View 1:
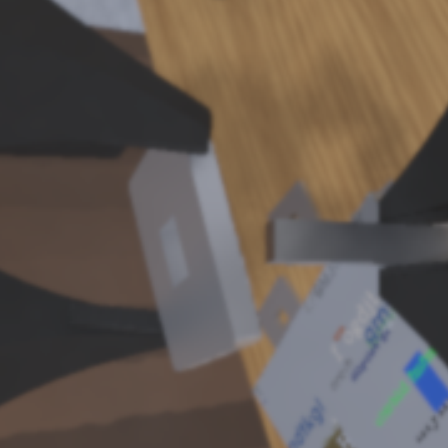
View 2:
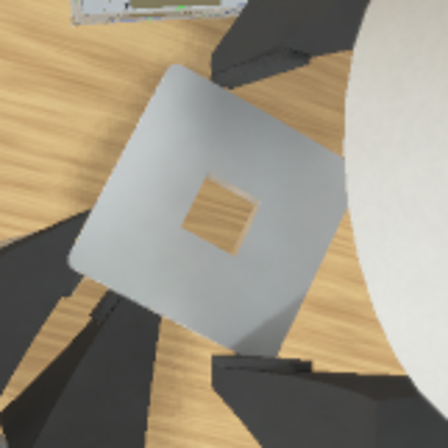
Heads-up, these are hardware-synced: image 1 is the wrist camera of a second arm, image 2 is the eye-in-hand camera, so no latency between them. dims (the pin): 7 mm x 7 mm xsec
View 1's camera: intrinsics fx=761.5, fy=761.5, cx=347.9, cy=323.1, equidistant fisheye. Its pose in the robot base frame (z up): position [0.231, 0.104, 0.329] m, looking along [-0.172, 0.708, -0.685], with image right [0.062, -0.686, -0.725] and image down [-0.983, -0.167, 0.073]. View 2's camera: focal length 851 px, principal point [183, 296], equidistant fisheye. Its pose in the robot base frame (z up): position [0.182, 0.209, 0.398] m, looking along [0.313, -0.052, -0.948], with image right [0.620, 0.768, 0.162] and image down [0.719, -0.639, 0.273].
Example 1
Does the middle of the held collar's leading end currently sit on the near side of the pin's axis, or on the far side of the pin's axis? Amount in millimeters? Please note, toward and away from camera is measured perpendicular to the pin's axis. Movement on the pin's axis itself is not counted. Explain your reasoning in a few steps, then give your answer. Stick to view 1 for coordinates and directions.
View 1: leading end at [197, 247], pin at [269, 241]
View 2: leading end at [215, 216], pin at [174, 245]
Let g be the gap along the axis, d the offset away from view 1's camera, and s the offset downward in view 1
s ≈ 1.4 mm
In view 1 it looks 12.4 mm out along the axis: 0.97 g + 0.24 d = 12.4
In view 2 it looks -3.9 mm across the axis (down is positive): -0.64 d - 0.77 s = -3.9
Solving: g = 11.7 mm, d = 4.4 mm
Final answer: Far side, 4.4 mm

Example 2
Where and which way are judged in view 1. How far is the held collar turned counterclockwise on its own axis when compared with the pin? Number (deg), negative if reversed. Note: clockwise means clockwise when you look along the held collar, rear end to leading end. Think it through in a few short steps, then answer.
Across its leading end, its midline runs from [172, 145] to [226, 354]
Matched to the pin, that would run from [176, 140] to [221, 355]
So it's rolled about 8° counterclockwise
Final answer: +8

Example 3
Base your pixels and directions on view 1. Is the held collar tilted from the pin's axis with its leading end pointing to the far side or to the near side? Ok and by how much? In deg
Far side, 10°

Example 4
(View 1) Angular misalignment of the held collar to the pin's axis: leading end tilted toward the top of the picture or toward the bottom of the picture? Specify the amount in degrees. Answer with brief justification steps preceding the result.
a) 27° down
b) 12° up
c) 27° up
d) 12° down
Leading end at [197, 247]
10 mm back along its center line: [142, 258]
If it were straight, that would be at [139, 246]
The difference has a component of 12.1 px toward the bottom of the picture
At about 5.96 px/mm, that's 12.1 / 5.96 = 2.0 mm
Its rear end leans asin(2.0 / 10) = 12° that way, so its leading end points toward the top of the picture
Final answer: b

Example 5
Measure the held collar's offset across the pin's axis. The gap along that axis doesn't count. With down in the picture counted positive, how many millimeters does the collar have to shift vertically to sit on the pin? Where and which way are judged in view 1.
-1.4 mm

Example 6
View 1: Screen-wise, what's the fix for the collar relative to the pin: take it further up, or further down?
Take it further up on the screen.

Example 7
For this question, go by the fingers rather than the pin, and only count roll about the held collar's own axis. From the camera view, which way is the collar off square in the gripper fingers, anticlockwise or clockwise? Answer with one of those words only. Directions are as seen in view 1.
clockwise

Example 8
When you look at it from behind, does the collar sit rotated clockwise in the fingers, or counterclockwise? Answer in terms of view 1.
clockwise
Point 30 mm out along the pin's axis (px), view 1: [91, 237]
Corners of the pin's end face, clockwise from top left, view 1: [265, 223], [275, 218], [274, 260], [264, 263]
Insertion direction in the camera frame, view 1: [0.94, 0.00, 0.34]
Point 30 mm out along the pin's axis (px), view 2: [264, 233]
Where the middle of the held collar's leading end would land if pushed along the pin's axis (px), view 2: [184, 222]
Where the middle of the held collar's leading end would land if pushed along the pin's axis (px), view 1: [263, 249]
